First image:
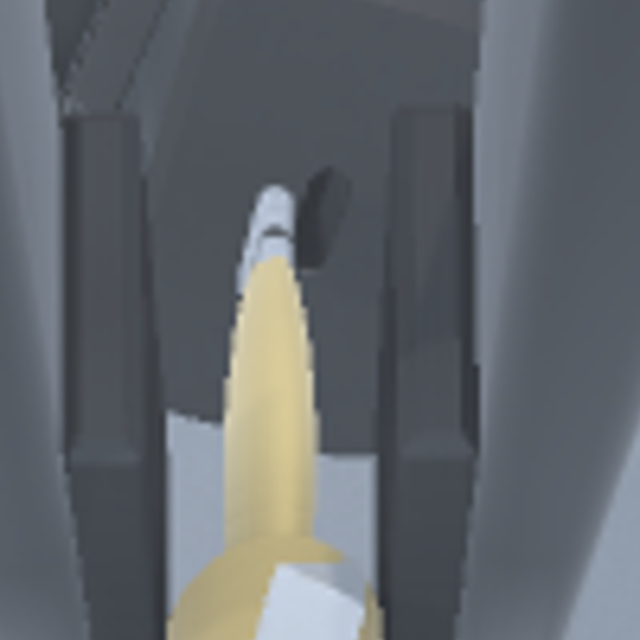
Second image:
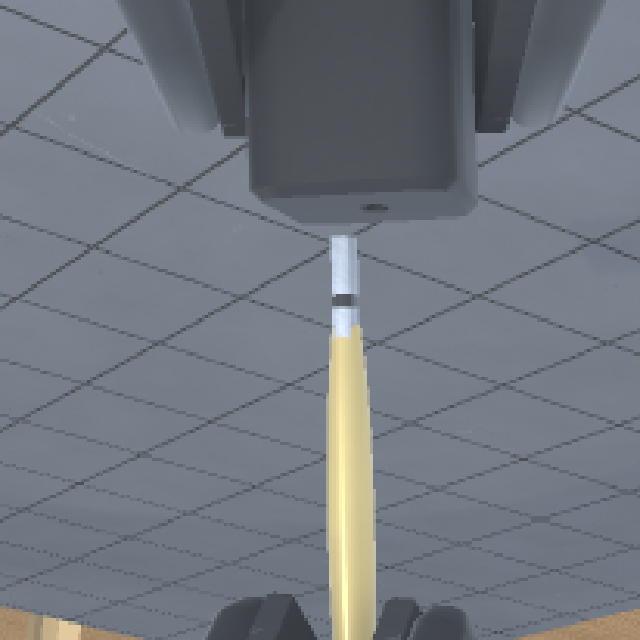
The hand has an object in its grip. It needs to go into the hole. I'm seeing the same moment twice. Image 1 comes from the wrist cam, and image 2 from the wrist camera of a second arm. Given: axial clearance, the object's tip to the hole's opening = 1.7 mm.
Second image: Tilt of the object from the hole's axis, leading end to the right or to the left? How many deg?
Right, 1°
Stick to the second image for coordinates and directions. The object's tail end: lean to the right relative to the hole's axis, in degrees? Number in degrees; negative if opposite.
-1
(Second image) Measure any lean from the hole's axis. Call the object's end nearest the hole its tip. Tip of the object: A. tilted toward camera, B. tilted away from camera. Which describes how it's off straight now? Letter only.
A
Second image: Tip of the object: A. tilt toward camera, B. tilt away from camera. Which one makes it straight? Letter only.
B
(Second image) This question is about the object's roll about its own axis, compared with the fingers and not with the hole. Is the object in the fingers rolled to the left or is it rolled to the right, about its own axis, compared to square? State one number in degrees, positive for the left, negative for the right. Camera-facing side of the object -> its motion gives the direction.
-16
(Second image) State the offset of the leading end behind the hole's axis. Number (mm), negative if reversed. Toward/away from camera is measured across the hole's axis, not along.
+0.6
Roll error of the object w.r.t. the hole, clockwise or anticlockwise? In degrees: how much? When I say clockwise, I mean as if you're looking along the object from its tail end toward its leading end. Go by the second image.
Anticlockwise, 3°
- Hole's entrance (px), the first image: (319, 221)
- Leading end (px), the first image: (265, 231)
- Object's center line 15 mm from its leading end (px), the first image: (268, 412)
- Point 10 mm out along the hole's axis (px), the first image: (332, 326)
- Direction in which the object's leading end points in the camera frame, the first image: [0.02, -0.61, 0.79]
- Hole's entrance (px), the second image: (374, 208)
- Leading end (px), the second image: (344, 236)
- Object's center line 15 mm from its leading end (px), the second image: (350, 473)
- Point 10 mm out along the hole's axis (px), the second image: (380, 367)
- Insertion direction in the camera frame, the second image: [-0.04, -1.00, -0.02]
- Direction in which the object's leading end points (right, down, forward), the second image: [-0.03, -1.00, -0.07]
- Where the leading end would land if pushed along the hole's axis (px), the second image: (343, 210)
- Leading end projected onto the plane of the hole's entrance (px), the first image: (264, 214)
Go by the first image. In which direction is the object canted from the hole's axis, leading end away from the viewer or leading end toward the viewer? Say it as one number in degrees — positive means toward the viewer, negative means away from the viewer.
+2
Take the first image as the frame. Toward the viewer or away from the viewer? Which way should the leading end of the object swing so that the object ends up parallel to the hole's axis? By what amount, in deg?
Away, 2°
